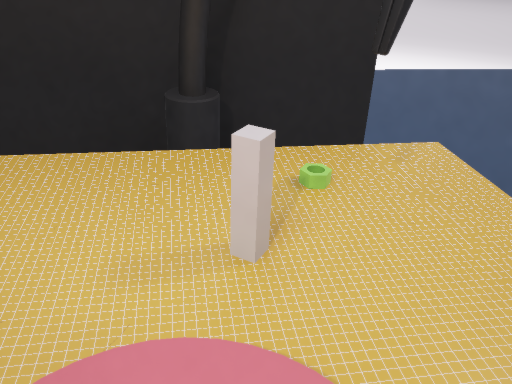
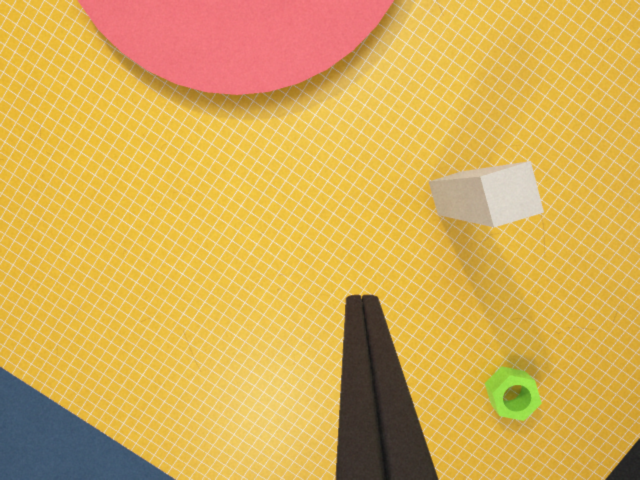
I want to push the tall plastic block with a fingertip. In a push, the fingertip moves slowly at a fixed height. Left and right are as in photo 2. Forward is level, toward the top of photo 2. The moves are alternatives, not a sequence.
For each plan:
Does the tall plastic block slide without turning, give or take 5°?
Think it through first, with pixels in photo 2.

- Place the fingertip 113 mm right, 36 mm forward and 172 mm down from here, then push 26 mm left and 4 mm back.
Center of mass: (474, 193)
Path: (503, 192) to (466, 198)
Looking along the push, its line passes 5 mm left of the center of mass.
Pushing on the left turns it clockwise.
Answer: No

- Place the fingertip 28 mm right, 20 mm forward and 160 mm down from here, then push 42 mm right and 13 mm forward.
Center of mass: (474, 193)
Path: (385, 215) to (446, 197)
The line of the push goes through the center of mass.
That leaves almost no lever to turn it.
Answer: Yes
